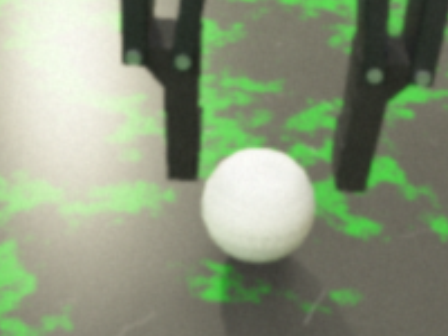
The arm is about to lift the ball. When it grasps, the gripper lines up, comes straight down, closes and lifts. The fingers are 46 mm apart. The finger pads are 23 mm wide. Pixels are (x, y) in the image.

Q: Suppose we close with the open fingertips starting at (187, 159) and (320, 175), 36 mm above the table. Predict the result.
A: It slips out of the fingers as they lift.
